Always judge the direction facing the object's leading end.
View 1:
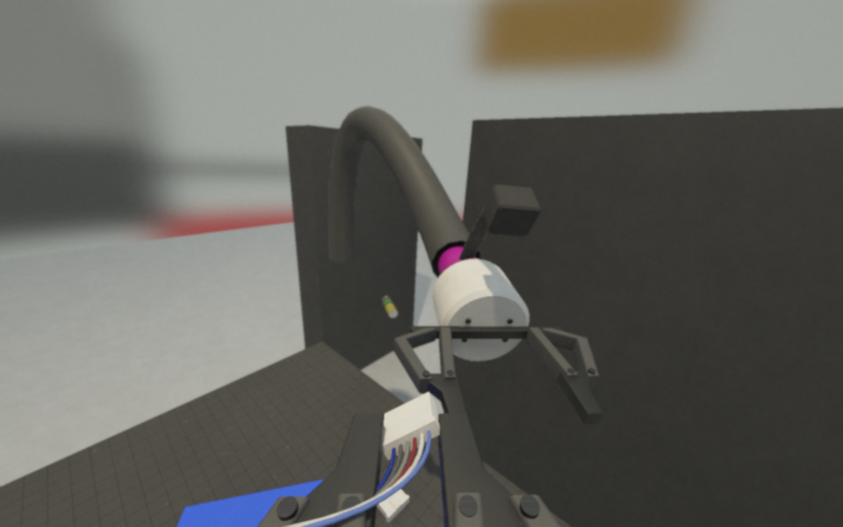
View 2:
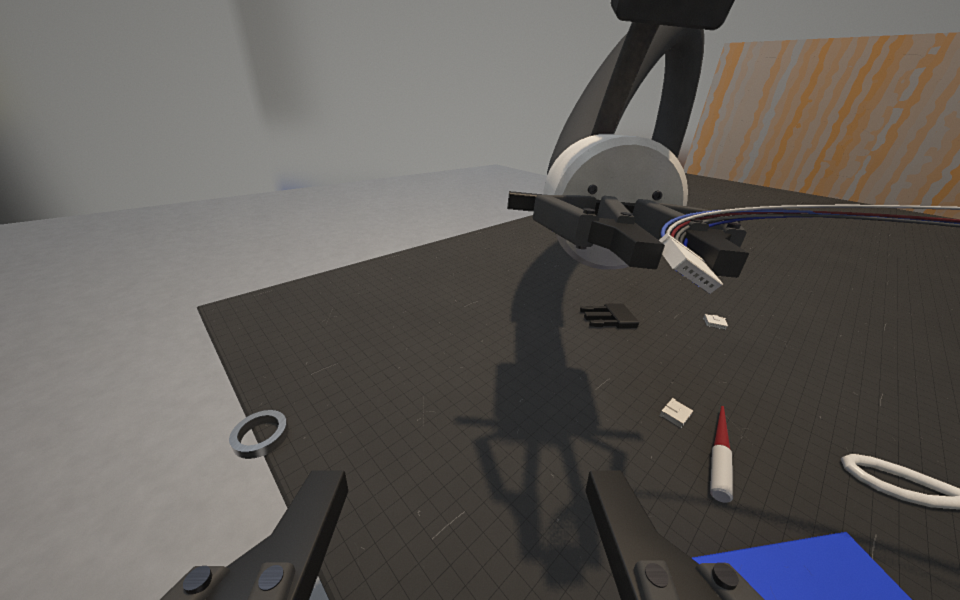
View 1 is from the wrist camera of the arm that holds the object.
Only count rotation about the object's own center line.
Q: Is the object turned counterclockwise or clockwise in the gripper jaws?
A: Clockwise
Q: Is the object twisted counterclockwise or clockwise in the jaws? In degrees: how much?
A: Clockwise, 28°
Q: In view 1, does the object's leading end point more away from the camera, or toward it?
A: Away
